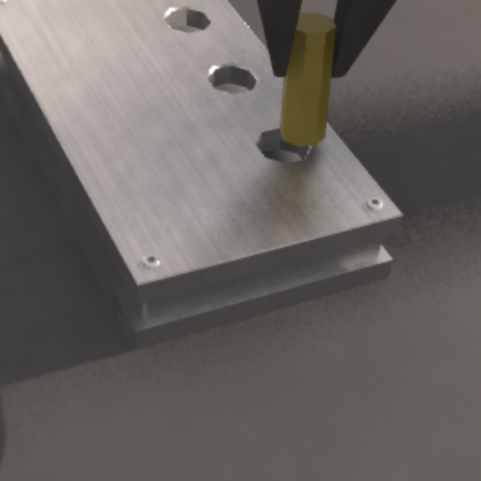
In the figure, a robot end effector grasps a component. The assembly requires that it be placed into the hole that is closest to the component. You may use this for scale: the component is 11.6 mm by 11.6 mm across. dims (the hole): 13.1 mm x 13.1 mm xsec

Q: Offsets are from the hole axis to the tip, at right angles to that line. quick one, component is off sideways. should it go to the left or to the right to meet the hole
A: to the left

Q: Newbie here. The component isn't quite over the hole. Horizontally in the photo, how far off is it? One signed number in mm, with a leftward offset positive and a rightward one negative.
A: -4.5 mm

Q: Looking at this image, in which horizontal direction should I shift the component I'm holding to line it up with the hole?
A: To the left.

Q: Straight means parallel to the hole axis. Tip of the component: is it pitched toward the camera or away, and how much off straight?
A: Toward, 6°

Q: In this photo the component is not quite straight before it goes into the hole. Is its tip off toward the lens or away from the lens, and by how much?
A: Toward the lens, 6°

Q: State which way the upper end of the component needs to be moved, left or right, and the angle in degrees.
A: Right, 3 degrees

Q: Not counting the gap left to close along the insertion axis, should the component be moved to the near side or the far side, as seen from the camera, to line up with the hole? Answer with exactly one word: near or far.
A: near

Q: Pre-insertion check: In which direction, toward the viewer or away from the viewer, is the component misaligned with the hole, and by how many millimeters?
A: Away from the viewer, 2.4 mm

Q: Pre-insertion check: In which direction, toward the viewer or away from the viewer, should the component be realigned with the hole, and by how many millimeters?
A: Toward the viewer, 2.4 mm
